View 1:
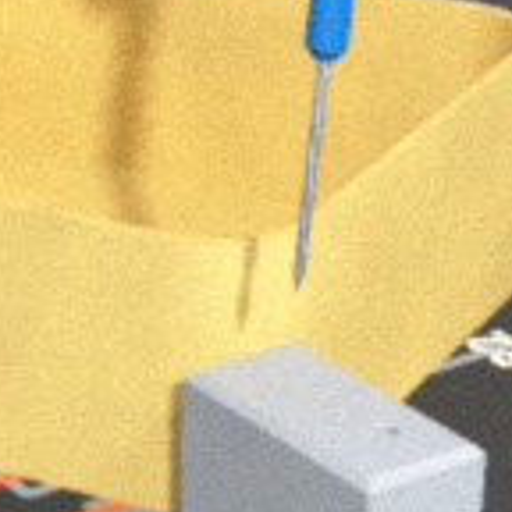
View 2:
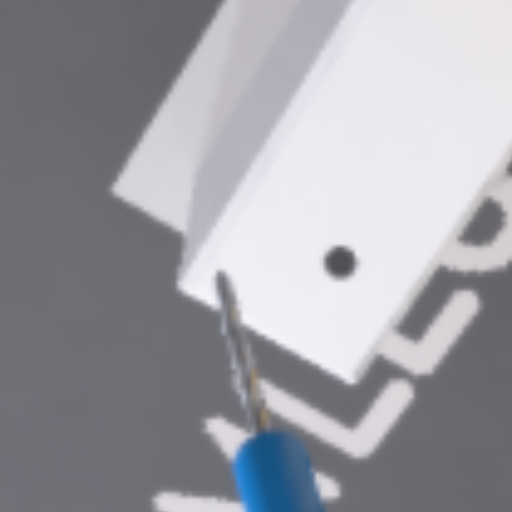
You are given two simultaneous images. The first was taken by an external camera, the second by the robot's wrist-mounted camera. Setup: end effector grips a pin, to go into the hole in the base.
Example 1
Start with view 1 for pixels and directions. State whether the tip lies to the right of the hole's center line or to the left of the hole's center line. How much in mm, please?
Left, 16 mm

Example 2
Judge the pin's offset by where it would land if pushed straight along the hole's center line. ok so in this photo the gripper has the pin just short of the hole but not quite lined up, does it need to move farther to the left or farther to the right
farther to the right

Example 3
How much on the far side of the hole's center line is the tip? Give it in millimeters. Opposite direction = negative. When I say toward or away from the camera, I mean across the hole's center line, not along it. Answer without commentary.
-8

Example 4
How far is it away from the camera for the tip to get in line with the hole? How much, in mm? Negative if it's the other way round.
8

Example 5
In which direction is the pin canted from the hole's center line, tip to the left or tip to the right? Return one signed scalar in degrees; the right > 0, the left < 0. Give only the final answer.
-5

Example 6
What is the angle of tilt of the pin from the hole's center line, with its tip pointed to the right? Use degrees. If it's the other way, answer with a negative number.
-5

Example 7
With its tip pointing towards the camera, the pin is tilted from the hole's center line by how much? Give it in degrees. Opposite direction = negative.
9
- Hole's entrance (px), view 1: [385, 430]
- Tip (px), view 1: [296, 292]
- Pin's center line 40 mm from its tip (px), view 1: [328, 29]
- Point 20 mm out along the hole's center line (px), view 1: [392, 317]
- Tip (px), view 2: [218, 270]
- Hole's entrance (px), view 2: [341, 263]
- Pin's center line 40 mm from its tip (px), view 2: [275, 479]
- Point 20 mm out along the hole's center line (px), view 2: [339, 345]
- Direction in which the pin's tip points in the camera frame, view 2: [-0.18, -0.65, 0.74]
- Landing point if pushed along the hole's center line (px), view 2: [232, 162]
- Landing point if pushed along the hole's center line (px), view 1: [290, 447]

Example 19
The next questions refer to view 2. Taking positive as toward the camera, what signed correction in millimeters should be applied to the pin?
-11 mm
